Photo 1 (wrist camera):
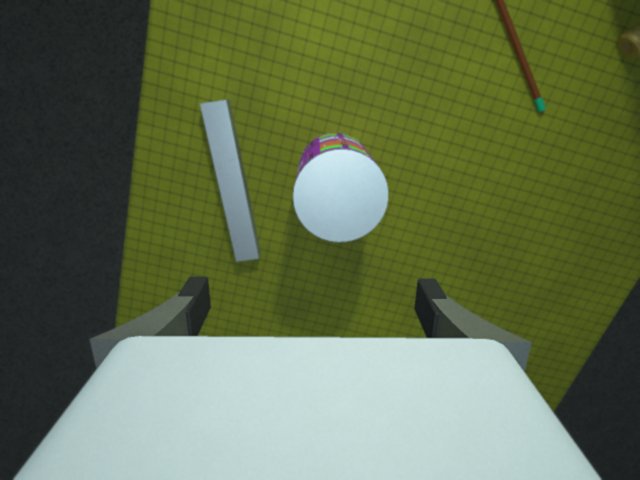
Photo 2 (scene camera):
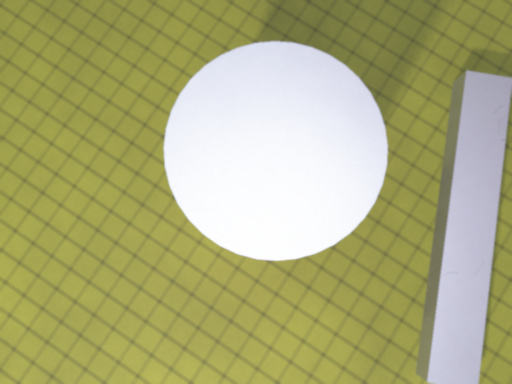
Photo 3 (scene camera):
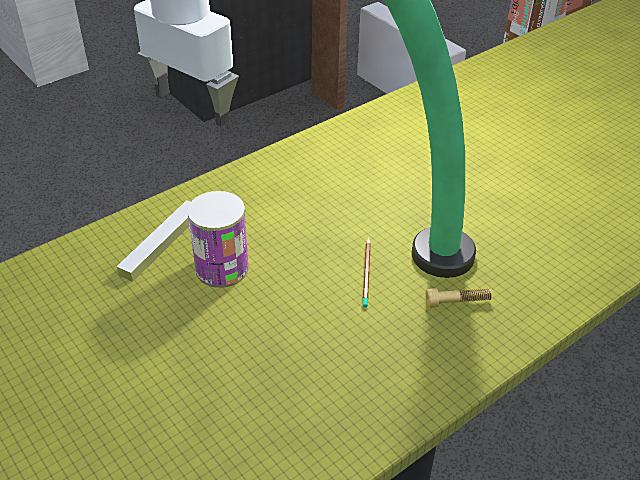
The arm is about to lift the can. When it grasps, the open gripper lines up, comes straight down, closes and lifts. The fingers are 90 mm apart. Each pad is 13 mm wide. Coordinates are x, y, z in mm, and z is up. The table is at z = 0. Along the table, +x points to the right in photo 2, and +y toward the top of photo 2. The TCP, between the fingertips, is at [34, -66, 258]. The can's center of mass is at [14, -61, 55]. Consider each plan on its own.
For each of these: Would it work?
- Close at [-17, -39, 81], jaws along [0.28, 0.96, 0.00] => No.
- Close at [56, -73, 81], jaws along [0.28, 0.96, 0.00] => No.
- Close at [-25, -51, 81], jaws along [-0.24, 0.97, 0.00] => No.
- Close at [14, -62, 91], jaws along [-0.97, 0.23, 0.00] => Yes.
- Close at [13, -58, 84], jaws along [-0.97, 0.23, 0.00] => Yes.
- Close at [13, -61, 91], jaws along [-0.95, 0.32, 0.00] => Yes.
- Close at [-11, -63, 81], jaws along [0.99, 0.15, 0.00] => No.
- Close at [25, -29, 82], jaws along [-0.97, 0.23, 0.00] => No.
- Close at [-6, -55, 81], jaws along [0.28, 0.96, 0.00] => Yes.
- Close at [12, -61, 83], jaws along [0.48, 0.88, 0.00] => Yes.
